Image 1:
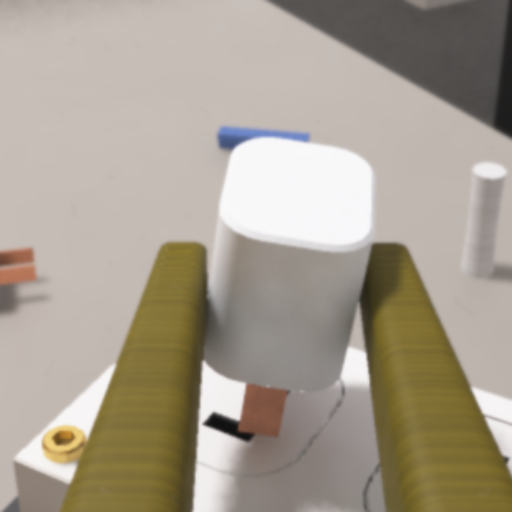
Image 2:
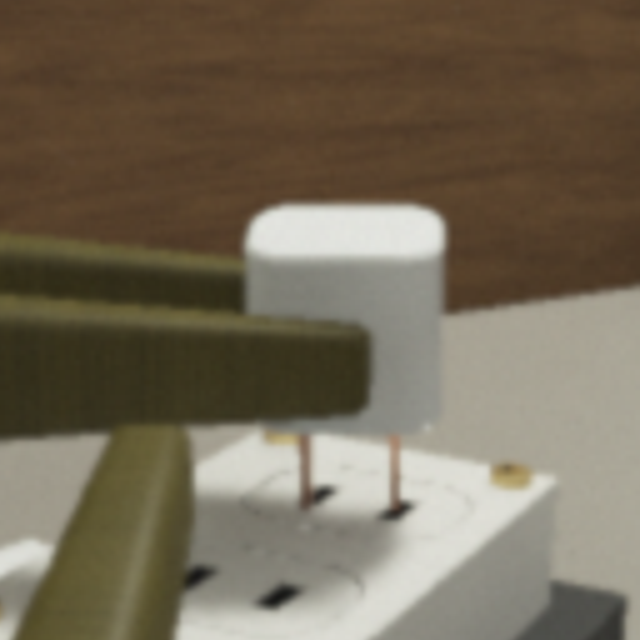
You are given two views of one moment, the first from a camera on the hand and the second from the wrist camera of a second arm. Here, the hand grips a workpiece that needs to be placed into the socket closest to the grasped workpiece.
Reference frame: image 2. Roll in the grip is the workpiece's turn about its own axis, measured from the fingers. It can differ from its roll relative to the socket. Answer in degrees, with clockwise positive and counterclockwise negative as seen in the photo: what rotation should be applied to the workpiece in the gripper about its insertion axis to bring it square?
-5°

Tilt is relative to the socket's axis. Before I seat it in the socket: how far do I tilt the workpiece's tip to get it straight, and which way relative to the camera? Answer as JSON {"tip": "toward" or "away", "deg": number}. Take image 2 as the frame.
{"tip": "toward", "deg": 7}

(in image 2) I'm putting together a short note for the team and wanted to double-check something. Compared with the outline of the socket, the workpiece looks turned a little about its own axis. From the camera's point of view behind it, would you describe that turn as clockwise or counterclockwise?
Counterclockwise

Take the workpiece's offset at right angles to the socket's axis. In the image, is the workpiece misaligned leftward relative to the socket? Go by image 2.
Yes

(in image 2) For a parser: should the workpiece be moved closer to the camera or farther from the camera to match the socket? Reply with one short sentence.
It should be moved farther from the camera.

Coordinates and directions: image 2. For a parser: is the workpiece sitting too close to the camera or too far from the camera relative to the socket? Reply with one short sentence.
It is too close to the camera.

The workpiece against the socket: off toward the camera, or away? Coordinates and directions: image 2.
toward the camera

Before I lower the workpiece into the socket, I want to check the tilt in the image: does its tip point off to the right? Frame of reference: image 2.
Yes

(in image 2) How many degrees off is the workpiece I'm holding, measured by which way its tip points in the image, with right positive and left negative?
3°
